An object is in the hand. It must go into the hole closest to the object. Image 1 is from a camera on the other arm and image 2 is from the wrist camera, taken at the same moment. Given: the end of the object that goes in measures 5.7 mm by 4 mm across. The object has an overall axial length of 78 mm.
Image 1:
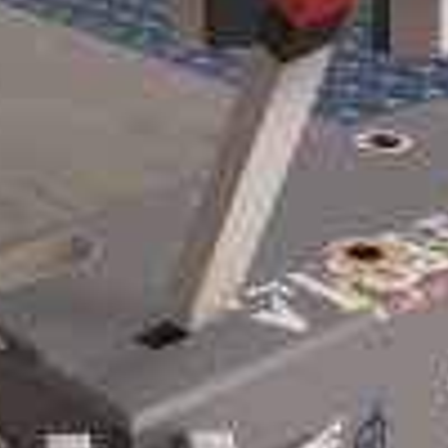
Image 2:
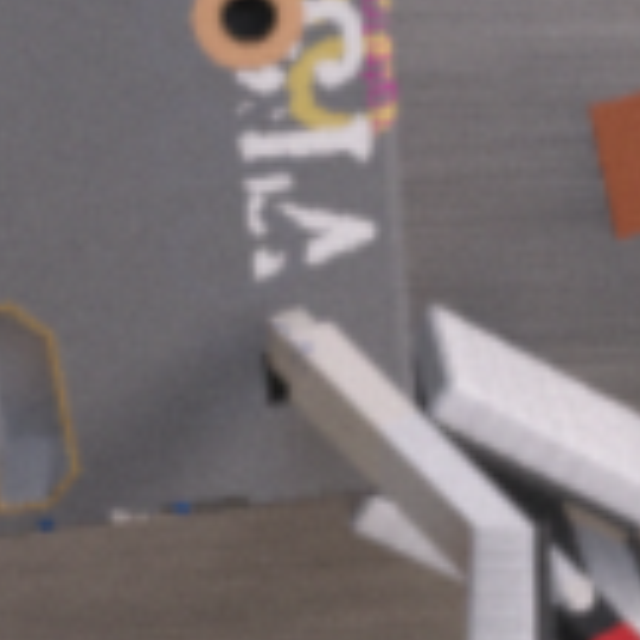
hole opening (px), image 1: (161, 336)
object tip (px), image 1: (195, 313)
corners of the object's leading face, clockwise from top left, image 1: (169, 312), (202, 294), (220, 315), (188, 333)
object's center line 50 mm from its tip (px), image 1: (298, 35)
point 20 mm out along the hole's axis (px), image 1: (164, 197)
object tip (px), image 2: (283, 334)
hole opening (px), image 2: (287, 376)
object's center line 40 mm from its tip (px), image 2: (508, 562)
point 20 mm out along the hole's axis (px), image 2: (301, 478)
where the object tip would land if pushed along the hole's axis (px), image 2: (283, 327)
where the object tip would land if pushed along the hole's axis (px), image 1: (194, 323)
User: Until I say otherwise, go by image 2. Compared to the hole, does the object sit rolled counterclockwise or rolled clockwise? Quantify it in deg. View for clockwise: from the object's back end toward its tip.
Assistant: Unclear from this view: somewhere between 5.0 deg clockwise and 25.0 deg counterclockwise. I'd look again from closer, or from another side.
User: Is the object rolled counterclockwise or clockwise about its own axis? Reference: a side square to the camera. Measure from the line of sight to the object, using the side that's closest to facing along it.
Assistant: clockwise
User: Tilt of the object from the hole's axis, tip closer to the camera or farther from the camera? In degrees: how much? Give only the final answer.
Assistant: closer, 11.8 deg
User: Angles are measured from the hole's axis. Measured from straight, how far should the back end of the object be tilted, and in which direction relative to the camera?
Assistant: 11.8°, toward the camera
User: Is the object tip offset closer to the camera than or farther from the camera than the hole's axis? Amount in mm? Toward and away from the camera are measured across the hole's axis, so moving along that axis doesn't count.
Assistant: closer, 6.0 mm
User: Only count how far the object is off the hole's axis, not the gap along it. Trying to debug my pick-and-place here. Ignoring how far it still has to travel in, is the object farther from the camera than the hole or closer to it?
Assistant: Closer
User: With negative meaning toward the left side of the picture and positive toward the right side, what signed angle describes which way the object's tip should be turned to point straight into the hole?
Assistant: +25.9°
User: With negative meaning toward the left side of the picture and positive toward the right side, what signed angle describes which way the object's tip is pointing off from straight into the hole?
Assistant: -25.9°
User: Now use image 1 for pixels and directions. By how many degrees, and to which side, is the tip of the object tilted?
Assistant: 10.3° to the left
